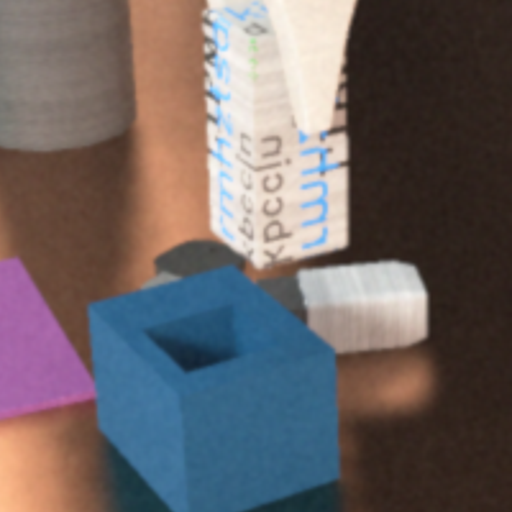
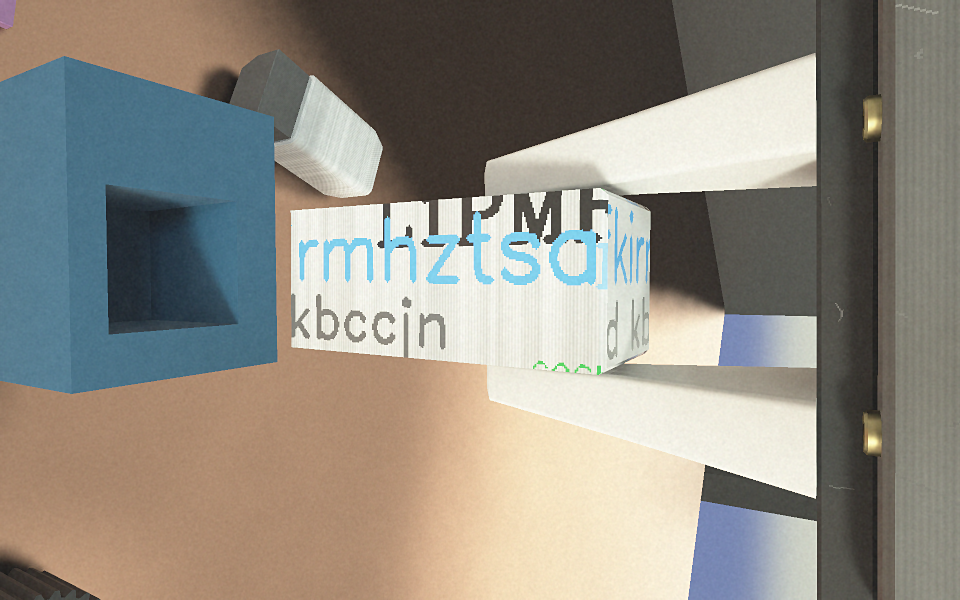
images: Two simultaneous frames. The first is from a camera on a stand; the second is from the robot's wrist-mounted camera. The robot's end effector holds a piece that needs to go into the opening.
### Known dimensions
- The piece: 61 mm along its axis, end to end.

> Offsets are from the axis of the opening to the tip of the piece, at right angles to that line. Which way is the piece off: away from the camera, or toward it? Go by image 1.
away
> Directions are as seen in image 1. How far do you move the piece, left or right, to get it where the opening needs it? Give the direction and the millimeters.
18.7 mm left
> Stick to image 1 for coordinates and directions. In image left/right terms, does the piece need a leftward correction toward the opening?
Yes
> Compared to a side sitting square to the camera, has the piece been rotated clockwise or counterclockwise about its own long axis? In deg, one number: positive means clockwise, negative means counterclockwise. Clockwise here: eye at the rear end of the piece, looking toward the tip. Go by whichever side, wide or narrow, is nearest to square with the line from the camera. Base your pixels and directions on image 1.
-28
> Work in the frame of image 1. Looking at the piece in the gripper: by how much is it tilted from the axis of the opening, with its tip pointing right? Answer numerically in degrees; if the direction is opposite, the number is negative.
-1
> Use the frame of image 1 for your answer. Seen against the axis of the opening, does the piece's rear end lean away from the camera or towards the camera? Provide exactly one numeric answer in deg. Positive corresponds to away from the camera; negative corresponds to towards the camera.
0
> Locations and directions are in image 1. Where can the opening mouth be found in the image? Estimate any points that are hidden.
(210, 337)
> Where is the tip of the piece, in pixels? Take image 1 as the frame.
(278, 241)
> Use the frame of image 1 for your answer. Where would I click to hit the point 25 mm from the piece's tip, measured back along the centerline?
(276, 150)
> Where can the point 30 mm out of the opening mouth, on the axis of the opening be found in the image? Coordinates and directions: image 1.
(203, 231)
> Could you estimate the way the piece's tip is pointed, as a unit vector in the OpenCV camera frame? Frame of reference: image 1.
[0.01, 0.92, 0.38]
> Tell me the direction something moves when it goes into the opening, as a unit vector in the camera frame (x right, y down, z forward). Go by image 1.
[0.03, 0.93, 0.38]
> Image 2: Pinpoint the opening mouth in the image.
(178, 261)
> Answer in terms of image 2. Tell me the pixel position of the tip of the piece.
(336, 278)
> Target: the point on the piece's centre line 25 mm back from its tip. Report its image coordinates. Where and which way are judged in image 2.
(437, 279)
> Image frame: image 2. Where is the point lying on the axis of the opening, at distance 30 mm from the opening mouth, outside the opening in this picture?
(283, 257)
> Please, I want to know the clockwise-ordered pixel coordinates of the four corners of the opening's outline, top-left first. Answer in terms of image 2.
(105, 184), (236, 201), (238, 324), (108, 334)
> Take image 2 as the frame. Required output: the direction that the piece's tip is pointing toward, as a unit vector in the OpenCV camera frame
[-0.87, -0.02, 0.49]
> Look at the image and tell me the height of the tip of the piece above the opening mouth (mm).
23.7
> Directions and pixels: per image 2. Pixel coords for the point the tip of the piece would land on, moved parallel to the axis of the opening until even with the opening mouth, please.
(259, 279)
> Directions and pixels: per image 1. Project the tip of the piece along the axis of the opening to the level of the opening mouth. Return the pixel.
(282, 323)
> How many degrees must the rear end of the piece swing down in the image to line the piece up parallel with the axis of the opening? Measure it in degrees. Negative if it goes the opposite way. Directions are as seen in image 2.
-1
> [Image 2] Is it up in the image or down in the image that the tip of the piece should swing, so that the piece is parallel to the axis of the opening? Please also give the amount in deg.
1° down
